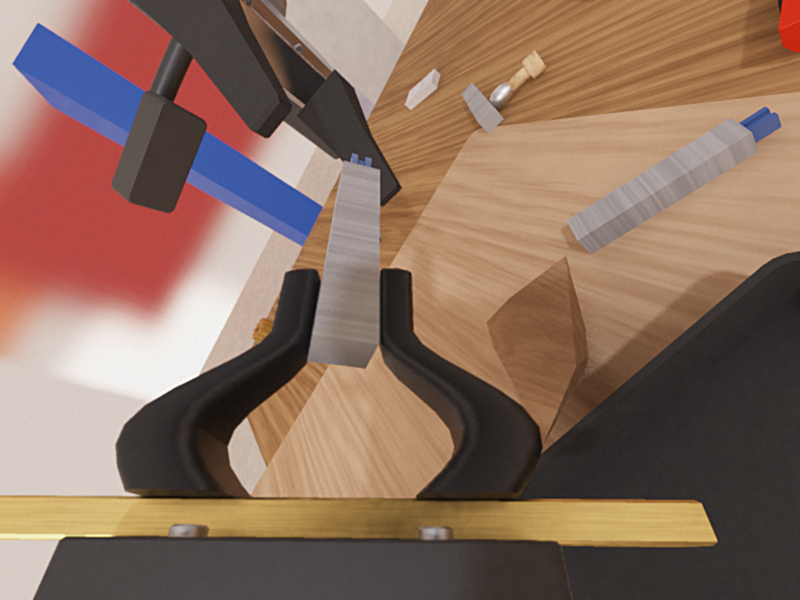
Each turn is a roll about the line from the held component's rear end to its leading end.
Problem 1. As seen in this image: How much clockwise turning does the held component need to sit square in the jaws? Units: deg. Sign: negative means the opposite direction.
-17

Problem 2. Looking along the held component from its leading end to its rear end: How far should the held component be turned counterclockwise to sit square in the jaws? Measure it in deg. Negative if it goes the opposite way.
-17

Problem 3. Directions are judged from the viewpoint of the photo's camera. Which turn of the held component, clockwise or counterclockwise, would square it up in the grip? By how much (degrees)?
Counterclockwise, 17 deg

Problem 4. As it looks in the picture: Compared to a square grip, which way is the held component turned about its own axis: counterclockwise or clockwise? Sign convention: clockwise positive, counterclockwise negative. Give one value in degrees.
17
